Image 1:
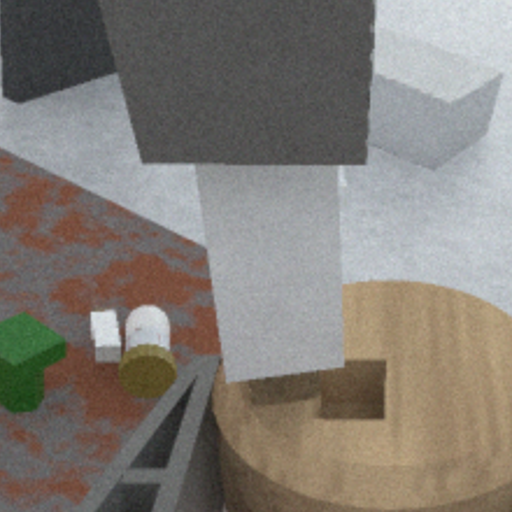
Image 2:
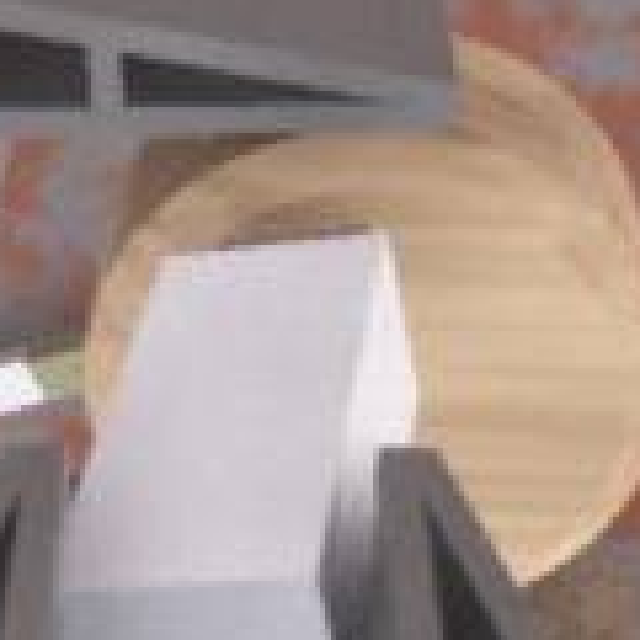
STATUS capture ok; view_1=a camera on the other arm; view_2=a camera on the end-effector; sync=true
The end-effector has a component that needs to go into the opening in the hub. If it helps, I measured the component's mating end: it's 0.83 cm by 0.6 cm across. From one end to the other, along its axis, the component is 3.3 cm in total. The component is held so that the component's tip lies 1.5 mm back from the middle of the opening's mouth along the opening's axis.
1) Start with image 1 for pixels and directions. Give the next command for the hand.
Swing the component's back end 6.1° farther from the camera, pivoting on its tip. Turn it 12.3° clockwise, as seen from its back end. Move the component 6.1 mm right and 0.7 mm closer to the camera. Then slide it straight in.
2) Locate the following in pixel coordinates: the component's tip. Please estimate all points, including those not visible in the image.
[281, 373]
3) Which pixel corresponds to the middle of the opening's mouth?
[350, 388]
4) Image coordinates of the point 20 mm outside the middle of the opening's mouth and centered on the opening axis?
[346, 183]
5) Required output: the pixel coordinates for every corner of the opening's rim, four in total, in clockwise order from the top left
[319, 359], [386, 359], [385, 420], [312, 419]
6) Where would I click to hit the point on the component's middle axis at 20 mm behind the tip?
[263, 177]
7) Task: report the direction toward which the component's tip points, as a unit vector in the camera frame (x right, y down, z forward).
[0.00, 0.74, 0.67]
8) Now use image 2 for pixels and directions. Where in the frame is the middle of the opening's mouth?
[300, 358]
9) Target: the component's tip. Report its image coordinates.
[304, 275]
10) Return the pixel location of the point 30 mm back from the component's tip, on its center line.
[212, 627]
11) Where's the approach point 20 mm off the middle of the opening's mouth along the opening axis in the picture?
[290, 579]
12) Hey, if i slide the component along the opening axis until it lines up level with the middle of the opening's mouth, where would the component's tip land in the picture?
[305, 261]
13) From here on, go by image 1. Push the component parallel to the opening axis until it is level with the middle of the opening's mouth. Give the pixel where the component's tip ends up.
[282, 386]
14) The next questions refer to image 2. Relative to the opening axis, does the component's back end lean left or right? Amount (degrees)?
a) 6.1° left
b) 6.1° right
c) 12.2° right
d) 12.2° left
a
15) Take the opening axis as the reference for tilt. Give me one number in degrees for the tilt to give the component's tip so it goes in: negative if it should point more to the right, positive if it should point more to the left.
+6.1°
